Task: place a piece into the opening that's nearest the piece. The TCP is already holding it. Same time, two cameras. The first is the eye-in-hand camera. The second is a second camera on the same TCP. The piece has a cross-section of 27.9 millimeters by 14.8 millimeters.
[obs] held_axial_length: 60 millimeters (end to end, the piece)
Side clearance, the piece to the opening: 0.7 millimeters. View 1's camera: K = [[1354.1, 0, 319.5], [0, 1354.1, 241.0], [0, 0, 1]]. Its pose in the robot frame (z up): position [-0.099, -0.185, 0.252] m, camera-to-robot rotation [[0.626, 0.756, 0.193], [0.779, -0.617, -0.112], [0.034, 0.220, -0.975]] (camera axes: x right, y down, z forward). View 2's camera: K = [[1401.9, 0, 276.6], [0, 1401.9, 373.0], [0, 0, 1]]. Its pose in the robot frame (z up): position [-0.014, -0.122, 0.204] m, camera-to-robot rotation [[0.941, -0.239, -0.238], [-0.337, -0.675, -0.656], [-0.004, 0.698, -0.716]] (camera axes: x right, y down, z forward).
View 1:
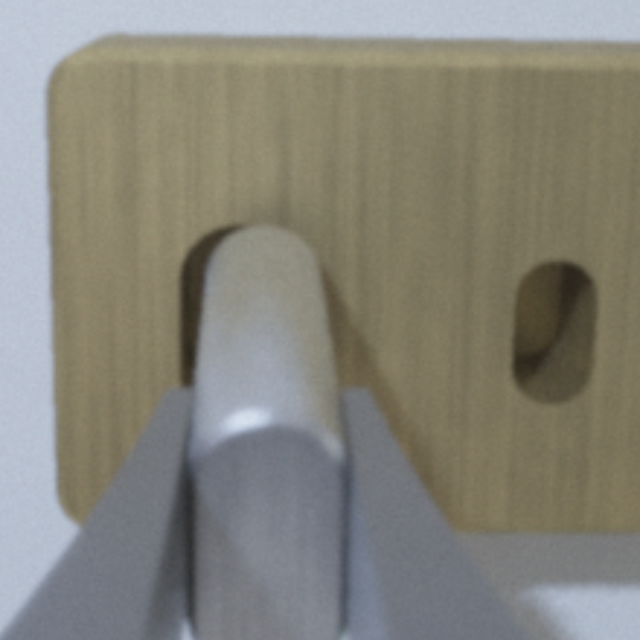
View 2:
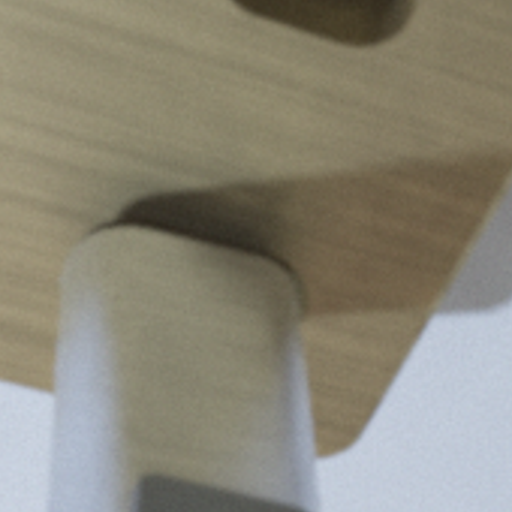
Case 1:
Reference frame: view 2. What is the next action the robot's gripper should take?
Swing the piece's tail end 3.9 degrees to the left, pivoting on its tip. Shift the piece 1.1 mm to the right and 3.6 mm away from the viewer. Then guide it straight in.
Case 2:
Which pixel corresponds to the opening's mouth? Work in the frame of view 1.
(239, 331)
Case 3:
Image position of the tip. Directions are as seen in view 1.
(263, 325)
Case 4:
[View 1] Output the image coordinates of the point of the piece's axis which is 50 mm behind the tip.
(267, 503)
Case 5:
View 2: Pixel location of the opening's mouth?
(190, 287)
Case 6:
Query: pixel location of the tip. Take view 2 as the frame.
(181, 284)
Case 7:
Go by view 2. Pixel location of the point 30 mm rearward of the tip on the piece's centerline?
(186, 478)
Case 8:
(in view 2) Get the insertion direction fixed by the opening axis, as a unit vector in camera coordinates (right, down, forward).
[0.00, -0.70, 0.72]
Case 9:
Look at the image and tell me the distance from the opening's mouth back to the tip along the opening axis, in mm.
3.8 mm
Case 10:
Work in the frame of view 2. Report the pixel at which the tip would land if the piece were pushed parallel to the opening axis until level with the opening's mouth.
(183, 263)
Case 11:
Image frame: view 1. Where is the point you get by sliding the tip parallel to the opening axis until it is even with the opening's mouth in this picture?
(263, 317)
